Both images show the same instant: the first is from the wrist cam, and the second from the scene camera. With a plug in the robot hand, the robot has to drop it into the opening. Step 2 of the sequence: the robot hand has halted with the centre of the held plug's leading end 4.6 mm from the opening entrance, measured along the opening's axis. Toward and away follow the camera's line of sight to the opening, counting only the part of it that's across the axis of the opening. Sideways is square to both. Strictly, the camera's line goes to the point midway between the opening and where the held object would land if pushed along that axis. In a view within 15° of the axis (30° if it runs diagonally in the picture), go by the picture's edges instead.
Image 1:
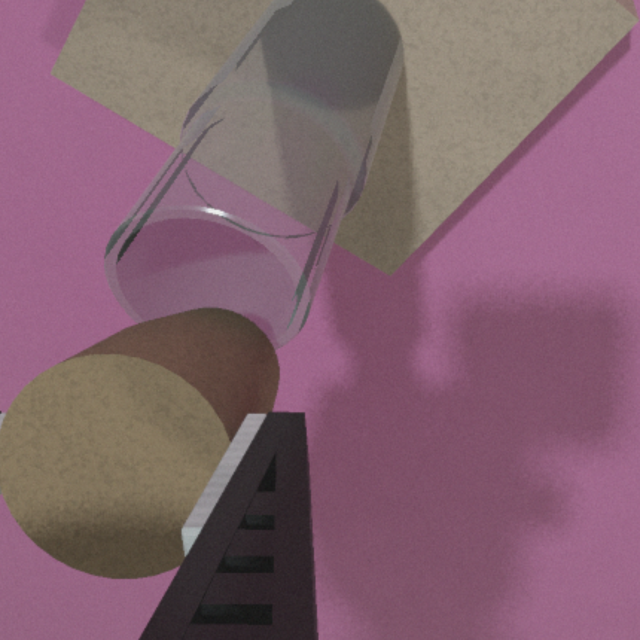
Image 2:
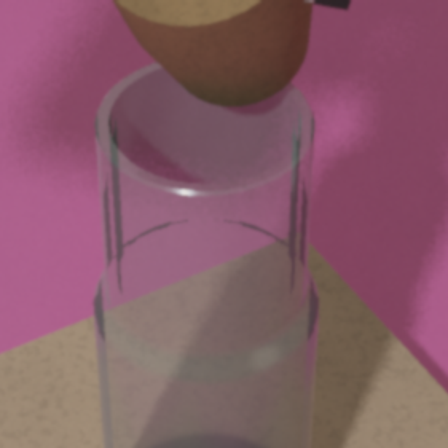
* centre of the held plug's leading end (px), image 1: (213, 371)
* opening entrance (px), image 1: (207, 289)
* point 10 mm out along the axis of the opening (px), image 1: (181, 340)
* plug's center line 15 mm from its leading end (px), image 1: (169, 415)
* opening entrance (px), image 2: (205, 120)
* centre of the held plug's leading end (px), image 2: (238, 41)
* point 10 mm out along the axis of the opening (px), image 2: (204, 60)
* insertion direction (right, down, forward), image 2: [-0.02, 0.68, 0.74]
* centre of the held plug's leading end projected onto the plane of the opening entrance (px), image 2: (237, 68)
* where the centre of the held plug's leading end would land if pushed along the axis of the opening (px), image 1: (224, 348)
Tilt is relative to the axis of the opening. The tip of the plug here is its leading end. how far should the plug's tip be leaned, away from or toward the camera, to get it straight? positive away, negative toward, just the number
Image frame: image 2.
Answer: -24.9°
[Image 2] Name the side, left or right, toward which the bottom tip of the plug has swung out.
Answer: right
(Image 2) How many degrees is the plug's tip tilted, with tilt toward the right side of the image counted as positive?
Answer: 10.7°
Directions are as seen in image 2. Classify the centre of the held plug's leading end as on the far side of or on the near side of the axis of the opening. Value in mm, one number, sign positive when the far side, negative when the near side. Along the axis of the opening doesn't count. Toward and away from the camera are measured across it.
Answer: +11
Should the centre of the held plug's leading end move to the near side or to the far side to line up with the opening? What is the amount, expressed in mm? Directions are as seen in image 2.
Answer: 11 mm to the near side
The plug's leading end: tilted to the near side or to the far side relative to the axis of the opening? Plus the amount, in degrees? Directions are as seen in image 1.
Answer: 24.6 degrees to the far side
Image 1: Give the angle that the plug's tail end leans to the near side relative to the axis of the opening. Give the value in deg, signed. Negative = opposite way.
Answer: +24.6
